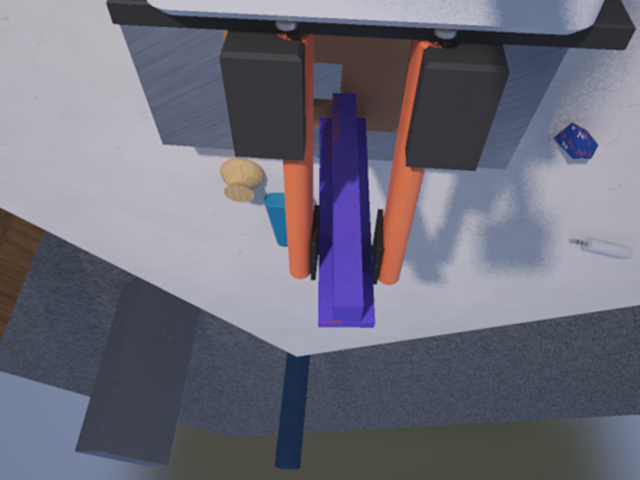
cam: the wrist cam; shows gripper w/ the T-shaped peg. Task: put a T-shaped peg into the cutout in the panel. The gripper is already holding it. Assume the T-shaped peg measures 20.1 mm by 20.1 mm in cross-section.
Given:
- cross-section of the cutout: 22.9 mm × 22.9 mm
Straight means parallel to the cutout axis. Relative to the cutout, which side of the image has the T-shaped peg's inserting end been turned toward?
Left
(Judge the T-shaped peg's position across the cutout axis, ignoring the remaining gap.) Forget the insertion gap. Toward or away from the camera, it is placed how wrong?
Too far away from the camera
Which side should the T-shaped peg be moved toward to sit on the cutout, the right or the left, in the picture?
left
